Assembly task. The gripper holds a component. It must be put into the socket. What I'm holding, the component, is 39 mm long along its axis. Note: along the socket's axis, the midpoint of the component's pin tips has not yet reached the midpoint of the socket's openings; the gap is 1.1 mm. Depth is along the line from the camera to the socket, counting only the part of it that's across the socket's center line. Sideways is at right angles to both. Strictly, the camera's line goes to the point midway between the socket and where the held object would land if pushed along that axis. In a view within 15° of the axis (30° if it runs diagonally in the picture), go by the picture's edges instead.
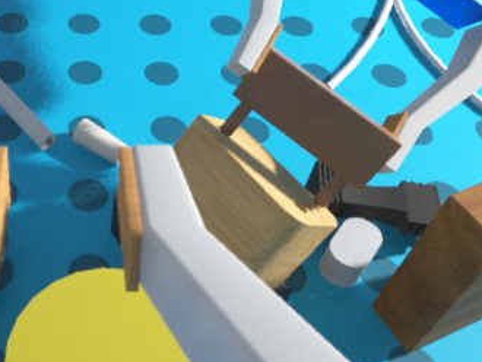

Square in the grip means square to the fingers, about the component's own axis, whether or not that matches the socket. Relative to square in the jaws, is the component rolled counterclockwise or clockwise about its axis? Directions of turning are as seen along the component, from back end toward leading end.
Clockwise
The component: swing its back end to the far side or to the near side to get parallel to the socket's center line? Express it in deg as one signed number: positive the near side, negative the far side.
0
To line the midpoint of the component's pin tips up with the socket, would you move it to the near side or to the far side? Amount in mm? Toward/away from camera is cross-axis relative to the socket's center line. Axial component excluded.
Unclear from this view: probably between 8.0 mm to the near side and 2.0 mm to the far side. A closer look or another angle would help.
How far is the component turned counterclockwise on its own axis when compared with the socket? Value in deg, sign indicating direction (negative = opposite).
27
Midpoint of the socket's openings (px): [260, 166]
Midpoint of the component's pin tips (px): [271, 167]
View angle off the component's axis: 76 deg
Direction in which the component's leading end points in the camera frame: [-0.53, 0.76, 0.38]
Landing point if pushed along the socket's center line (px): [269, 169]
